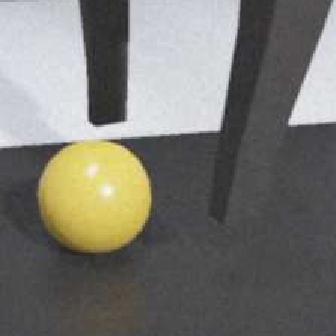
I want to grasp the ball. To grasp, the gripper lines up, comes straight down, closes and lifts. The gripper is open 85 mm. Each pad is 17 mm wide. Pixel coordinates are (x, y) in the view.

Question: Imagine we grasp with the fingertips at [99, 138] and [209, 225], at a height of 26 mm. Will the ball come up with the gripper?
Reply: No
